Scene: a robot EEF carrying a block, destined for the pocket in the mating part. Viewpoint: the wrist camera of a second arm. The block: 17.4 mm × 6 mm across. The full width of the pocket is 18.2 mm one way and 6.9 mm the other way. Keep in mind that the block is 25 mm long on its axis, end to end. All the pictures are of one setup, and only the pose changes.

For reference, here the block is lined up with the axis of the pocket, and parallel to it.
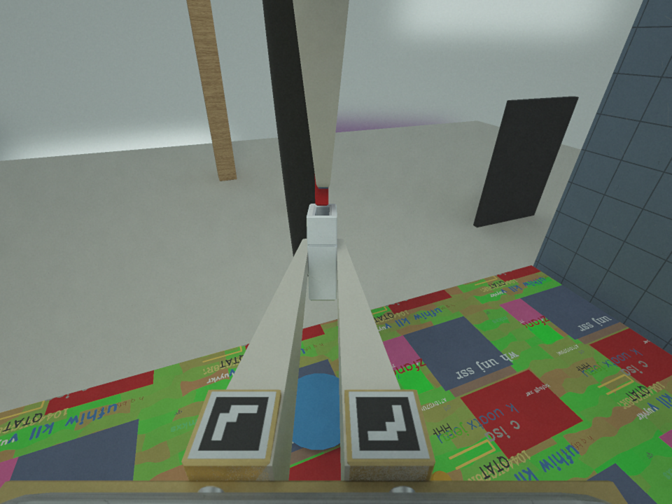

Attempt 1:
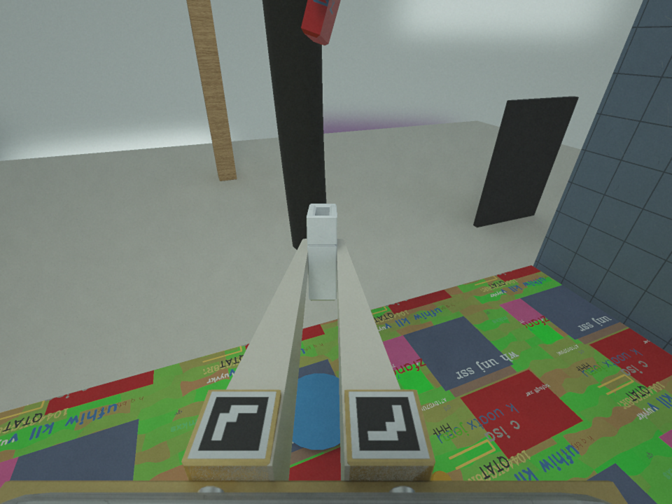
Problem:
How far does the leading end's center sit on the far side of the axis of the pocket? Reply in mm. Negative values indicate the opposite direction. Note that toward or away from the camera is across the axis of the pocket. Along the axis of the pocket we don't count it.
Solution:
-32.7
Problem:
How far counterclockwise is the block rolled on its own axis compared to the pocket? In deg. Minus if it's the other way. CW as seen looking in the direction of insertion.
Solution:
-8
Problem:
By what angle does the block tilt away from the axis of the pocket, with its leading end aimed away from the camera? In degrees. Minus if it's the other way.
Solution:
6
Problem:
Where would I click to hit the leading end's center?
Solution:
(314, 39)
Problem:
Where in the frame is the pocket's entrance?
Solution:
(322, 209)

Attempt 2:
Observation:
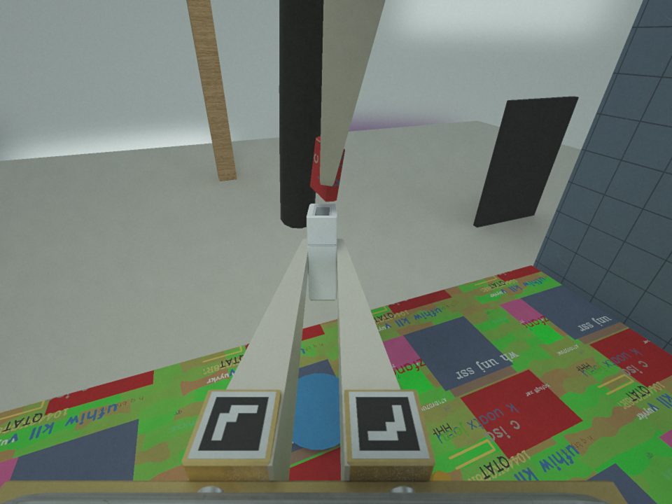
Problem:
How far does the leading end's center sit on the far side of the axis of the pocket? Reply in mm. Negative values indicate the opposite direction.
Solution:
-0.1
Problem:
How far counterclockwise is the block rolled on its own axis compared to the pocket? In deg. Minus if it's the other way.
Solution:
27
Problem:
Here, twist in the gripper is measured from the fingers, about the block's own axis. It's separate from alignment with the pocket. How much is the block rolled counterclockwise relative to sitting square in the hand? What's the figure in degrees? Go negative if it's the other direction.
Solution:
27
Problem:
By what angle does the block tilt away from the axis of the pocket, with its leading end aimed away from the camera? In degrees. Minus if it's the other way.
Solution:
10
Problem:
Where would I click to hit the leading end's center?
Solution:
(322, 194)
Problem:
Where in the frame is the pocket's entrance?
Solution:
(322, 209)

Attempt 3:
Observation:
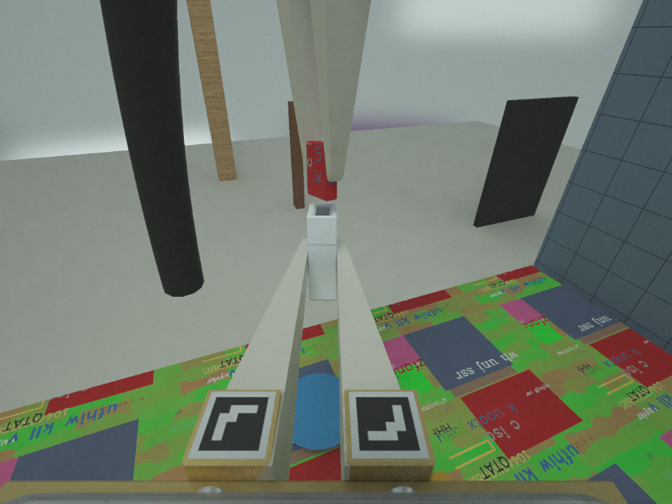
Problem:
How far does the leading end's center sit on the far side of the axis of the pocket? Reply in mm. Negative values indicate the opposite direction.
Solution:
-3.1
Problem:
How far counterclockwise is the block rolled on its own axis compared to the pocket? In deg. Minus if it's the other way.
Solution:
31
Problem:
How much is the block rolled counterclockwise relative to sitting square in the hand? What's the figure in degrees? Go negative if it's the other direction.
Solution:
0
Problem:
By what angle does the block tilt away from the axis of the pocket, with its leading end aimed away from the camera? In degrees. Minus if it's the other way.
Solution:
-1
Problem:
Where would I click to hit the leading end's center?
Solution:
(321, 197)
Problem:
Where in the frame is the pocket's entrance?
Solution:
(322, 209)
